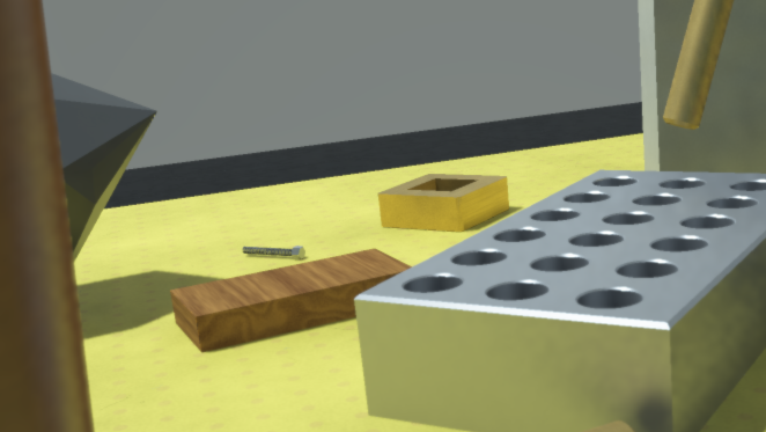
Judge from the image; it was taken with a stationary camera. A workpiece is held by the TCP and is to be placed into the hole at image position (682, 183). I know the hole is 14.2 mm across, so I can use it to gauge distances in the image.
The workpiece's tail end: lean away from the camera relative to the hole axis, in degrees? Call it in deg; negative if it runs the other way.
13
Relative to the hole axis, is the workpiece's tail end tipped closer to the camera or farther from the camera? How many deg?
farther, 13 degrees
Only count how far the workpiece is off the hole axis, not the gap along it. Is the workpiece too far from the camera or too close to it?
Too far from the camera, by 26 mm.
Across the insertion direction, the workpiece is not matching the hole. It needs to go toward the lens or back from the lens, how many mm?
Toward the lens, 26 mm.
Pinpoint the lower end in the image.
[679, 126]
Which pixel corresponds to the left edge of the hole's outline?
[659, 184]
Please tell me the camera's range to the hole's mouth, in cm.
34.5 cm
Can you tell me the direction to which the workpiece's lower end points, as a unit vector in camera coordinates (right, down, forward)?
[-0.25, 0.96, 0.12]
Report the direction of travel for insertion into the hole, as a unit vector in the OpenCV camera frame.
[0.08, 0.95, 0.29]
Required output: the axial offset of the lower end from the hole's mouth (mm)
14 mm
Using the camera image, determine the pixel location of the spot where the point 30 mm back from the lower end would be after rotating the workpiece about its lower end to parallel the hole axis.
[677, 33]
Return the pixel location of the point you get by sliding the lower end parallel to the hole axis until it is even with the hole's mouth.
[681, 167]
